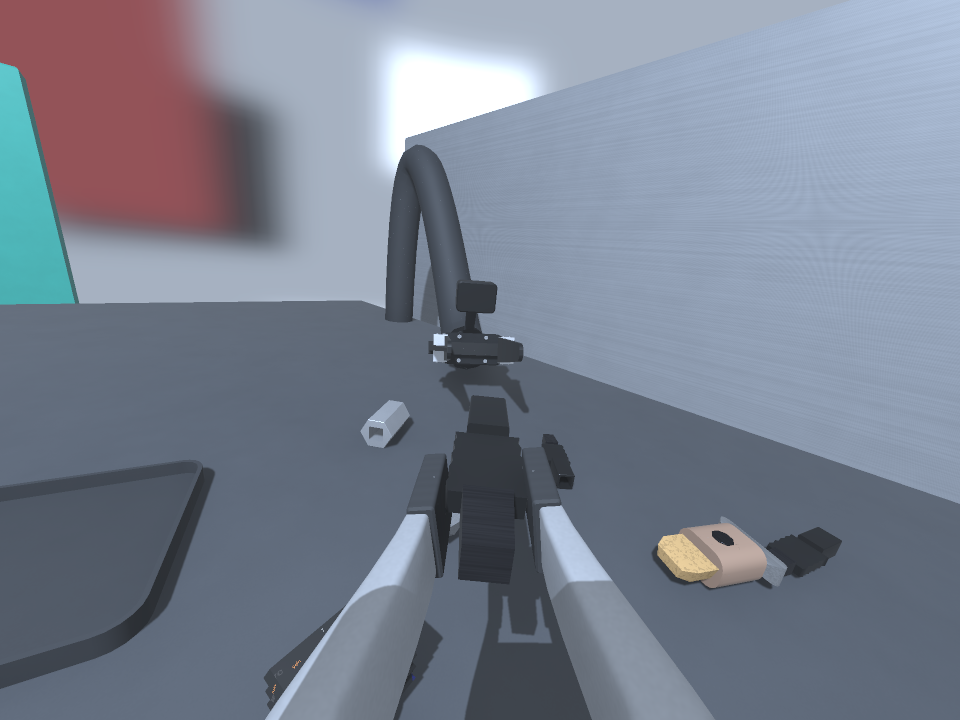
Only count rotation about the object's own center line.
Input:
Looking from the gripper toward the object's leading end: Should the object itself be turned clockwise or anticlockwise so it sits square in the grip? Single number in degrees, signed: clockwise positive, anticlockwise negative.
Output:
-10.4
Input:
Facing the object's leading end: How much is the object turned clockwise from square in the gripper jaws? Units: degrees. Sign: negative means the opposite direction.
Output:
-10.4
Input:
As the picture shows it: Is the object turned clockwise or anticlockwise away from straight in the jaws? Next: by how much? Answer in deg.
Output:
clockwise, 10.4 degrees
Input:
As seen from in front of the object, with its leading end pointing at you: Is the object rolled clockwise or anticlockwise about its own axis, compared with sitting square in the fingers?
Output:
anticlockwise
